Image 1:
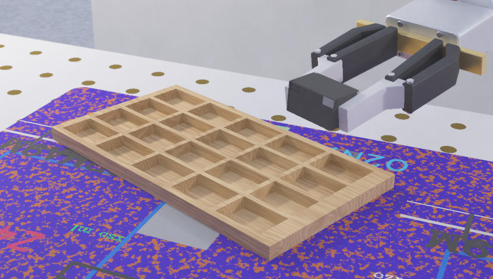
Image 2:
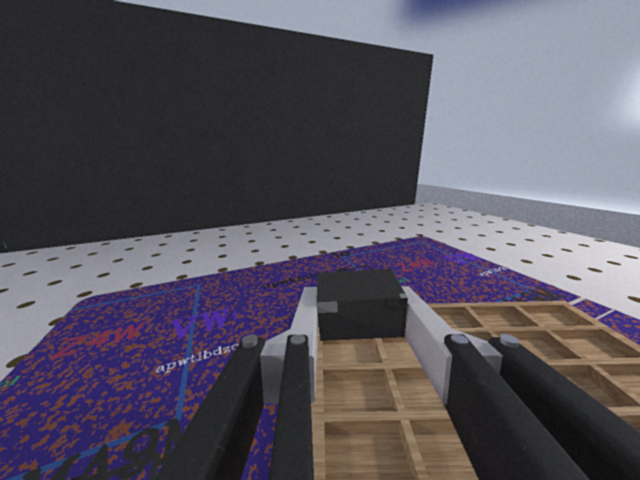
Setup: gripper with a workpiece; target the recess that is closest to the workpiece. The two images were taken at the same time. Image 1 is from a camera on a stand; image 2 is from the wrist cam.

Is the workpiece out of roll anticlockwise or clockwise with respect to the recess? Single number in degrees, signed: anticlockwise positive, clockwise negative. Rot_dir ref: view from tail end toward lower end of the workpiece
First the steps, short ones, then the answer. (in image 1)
Across its lower end, its midline runs from (299,106) to (342,126)
Matched to the recess, that would run from (299,106) to (342,125)
So it's rolled about 1° clockwise
So: -1

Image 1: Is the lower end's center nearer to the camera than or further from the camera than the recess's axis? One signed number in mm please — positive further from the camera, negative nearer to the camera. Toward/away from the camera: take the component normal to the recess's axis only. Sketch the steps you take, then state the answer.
Image 1: lower end at (320,115), recess at (313,182)
Image 2: lower end at (358,321), recess at (357,388)
Let g be the gap along the axis, d the offset away from image 1's camera, and s the offset to the right in image 1
s ≈ 2.3 mm
In image 1 it looks 44.3 mm out along the axis: 0.88 g + 0.48 d = 44.3
In image 2 it looks 29.0 mm out along the axis: 0.61 g - 0.51 d - 0.61 s = 29.0
Solving: g = 50.1 mm, d = 0.4 mm
So: 0.4
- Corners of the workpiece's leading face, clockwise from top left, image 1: (287,111), (311,101), (353,120), (330,131)
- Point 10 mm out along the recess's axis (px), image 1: (313,169)
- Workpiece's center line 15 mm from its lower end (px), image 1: (322,95)
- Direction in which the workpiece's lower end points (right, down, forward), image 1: [-0.06, 0.88, 0.47]
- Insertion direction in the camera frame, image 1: [-0.01, 0.90, 0.44]
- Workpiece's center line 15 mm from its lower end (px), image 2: (357,296)
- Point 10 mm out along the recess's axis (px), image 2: (357,376)
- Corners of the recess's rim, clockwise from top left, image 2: (323,369), (384,368), (397,411), (324,412)
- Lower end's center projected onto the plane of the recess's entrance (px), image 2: (354,391)
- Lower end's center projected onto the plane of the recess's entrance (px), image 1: (316,182)
